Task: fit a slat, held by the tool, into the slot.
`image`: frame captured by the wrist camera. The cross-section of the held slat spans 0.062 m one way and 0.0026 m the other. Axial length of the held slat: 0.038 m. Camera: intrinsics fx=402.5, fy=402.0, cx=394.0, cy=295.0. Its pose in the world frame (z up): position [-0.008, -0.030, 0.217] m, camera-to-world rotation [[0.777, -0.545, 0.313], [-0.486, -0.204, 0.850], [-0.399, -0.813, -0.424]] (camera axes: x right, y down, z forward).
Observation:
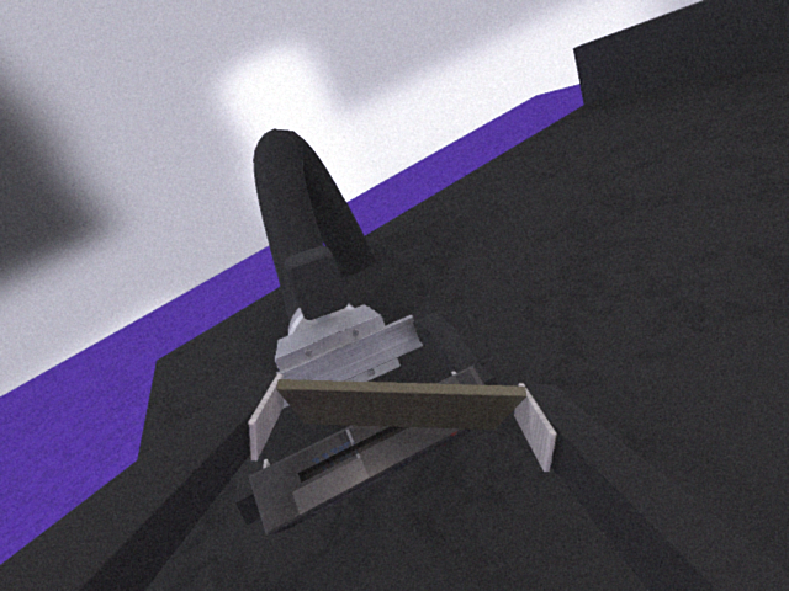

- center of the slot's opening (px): (387, 433)
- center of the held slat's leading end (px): (399, 423)
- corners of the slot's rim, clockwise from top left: (297, 473), (464, 388), (469, 396), (301, 482)
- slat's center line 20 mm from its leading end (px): (400, 406)
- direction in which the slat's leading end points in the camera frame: [0.00, 0.51, 0.86]
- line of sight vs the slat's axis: 13°
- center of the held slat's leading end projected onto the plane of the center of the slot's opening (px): (398, 425)

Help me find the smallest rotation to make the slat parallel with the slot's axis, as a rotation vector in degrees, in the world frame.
[4, 0, 0]

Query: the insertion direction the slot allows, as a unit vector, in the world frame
[0.00, 0.68, -0.73]

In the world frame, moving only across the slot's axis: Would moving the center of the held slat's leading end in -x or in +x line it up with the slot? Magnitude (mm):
4.4 mm -x

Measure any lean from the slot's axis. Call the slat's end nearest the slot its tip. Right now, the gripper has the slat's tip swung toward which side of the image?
Right

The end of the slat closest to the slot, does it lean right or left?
It leans right.

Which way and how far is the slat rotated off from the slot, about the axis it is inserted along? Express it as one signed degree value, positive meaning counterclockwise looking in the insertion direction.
-28°

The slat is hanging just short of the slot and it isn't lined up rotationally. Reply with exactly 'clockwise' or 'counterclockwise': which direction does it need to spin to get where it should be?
counterclockwise

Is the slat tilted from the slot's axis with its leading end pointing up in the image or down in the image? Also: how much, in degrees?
3° down

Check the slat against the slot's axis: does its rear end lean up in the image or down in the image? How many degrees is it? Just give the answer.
3° up

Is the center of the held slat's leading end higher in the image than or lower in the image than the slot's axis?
higher
